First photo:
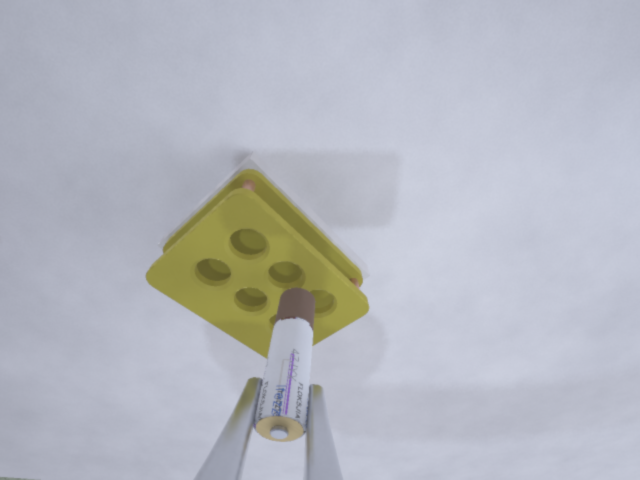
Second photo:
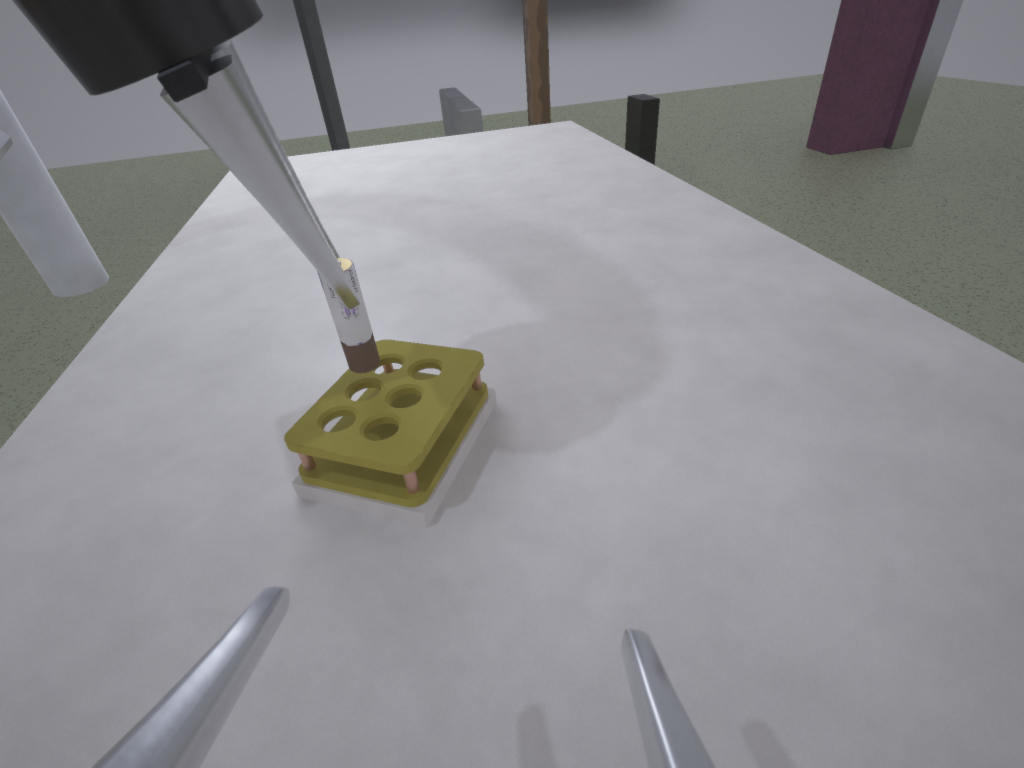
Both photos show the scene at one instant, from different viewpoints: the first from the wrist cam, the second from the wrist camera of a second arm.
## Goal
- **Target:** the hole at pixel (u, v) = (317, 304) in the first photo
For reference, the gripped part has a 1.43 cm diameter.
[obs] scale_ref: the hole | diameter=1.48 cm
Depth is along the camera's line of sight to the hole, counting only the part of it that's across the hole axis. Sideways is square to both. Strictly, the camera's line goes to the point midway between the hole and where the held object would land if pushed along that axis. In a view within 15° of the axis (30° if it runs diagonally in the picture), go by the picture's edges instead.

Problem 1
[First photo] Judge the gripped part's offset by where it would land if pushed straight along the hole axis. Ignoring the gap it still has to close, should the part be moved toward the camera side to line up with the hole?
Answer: No
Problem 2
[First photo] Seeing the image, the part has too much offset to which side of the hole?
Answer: The left
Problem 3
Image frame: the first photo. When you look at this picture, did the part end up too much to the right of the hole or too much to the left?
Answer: left
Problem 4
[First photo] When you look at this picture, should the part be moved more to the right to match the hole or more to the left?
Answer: right
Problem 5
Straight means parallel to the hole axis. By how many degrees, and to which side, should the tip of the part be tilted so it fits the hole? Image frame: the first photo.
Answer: 4° to the left
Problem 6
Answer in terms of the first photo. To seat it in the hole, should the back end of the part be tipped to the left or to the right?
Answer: right
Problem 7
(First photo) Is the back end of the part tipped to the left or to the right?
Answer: left
